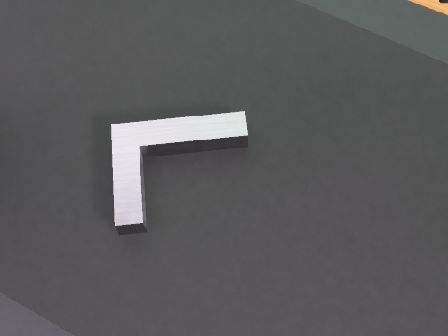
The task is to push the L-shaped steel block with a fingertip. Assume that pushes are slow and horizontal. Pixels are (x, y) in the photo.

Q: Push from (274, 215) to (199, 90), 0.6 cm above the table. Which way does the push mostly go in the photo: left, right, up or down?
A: up

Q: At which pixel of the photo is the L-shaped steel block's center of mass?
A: (161, 155)

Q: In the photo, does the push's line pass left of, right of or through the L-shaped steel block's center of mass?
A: Right of it

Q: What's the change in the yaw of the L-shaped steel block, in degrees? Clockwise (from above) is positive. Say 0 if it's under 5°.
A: -51
